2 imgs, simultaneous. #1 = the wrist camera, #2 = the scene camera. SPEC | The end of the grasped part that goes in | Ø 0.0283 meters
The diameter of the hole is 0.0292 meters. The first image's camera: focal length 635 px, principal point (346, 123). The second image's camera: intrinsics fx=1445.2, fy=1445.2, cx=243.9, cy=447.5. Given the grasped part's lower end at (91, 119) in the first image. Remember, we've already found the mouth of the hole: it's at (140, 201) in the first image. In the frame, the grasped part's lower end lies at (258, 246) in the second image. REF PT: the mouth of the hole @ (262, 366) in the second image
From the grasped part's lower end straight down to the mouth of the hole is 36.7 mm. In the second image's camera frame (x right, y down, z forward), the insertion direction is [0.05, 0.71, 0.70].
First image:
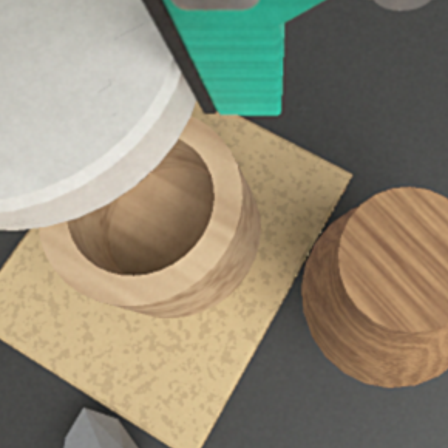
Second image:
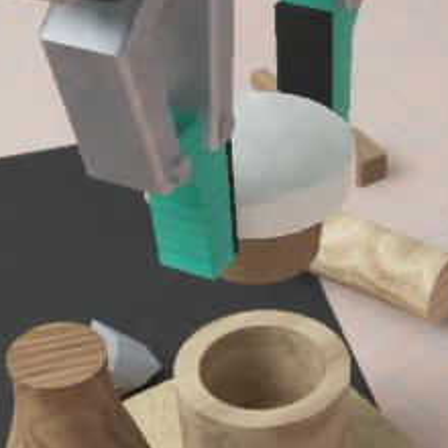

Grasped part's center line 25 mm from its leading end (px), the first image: (6, 35)
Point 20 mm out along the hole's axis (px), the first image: (105, 171)
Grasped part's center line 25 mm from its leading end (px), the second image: (253, 142)
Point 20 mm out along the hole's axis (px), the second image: (258, 297)
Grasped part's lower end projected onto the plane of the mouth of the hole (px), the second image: (265, 379)
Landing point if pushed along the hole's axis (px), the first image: (160, 187)

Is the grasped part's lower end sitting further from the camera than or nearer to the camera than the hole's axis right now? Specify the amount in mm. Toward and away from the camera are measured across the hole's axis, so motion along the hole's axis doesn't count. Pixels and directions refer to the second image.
Nearer, 4 mm

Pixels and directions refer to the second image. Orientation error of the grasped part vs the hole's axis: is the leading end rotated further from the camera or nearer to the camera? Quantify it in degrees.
0°

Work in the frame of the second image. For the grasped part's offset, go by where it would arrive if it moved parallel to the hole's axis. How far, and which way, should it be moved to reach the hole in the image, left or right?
1 mm left

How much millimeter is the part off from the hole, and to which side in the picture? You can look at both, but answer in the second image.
1 mm to the right

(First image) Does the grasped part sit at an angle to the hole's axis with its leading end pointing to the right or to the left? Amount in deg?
0°
